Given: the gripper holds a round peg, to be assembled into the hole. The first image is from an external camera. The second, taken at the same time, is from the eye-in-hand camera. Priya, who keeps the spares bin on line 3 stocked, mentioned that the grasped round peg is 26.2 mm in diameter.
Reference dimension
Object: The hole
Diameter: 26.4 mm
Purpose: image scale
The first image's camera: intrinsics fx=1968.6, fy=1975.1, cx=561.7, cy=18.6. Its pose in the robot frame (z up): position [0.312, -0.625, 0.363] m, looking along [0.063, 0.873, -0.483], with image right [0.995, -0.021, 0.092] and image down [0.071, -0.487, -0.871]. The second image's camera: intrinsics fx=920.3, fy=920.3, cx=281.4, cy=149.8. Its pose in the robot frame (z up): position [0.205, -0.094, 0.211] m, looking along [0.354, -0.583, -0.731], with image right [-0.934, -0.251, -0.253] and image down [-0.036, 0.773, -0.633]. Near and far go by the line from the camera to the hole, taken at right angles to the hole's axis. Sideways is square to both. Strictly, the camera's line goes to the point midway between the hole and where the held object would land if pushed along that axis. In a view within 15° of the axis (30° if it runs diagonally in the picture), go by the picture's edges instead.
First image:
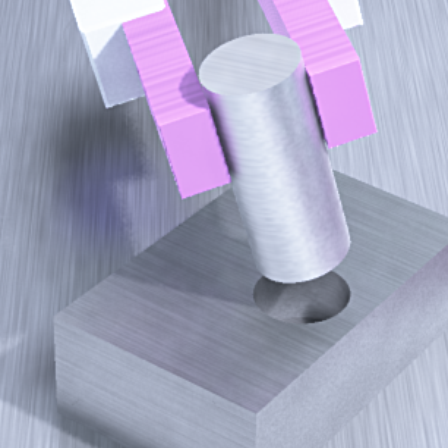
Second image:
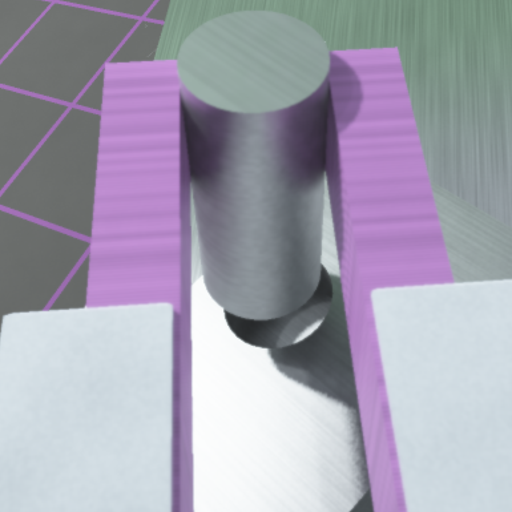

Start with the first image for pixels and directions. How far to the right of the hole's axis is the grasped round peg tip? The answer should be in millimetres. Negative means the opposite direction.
0
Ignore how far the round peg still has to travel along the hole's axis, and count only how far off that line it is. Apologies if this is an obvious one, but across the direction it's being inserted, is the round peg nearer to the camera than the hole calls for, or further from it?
further
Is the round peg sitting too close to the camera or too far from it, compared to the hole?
Too far
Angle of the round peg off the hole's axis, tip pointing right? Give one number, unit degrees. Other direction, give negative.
+14
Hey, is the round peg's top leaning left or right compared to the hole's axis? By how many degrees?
Left, 14°
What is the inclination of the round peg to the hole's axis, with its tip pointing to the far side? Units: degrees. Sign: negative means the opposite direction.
+4
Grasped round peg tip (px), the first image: (302, 249)
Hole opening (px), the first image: (301, 293)
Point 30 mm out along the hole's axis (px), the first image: (305, 202)
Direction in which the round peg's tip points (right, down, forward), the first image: [0.14, 0.82, 0.56]
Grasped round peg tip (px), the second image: (261, 268)
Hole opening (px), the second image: (277, 297)
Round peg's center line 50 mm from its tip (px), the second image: (255, 108)
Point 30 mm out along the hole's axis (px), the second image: (240, 223)
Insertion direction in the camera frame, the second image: [0.25, 0.63, 0.73]
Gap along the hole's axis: 14 mm
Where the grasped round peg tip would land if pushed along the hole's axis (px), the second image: (277, 301)
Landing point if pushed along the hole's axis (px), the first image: (301, 291)
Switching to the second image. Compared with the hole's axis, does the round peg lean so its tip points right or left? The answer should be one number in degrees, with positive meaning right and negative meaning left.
-14
